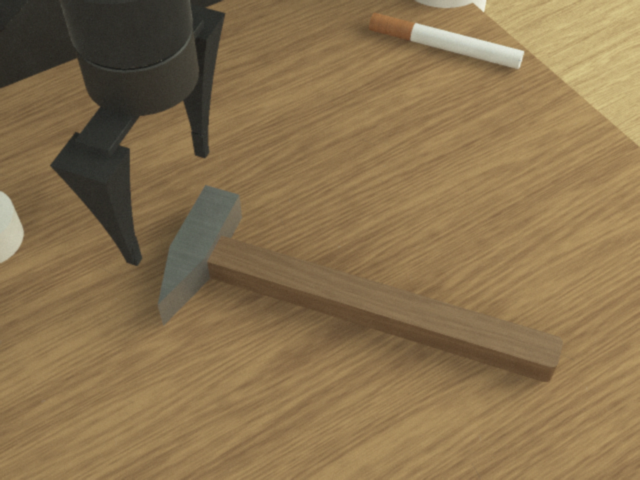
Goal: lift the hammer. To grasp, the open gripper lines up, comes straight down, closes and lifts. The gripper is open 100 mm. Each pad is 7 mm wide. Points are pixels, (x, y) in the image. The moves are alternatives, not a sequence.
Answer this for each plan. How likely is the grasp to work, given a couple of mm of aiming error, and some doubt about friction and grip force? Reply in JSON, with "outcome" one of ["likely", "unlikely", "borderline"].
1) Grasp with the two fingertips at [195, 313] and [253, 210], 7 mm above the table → {"outcome": "likely"}
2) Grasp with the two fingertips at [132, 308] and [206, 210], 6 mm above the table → {"outcome": "unlikely"}
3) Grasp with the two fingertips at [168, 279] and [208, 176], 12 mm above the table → {"outcome": "unlikely"}
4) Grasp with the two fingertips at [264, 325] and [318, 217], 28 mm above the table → {"outcome": "unlikely"}
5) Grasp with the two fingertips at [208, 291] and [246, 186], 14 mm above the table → {"outcome": "likely"}
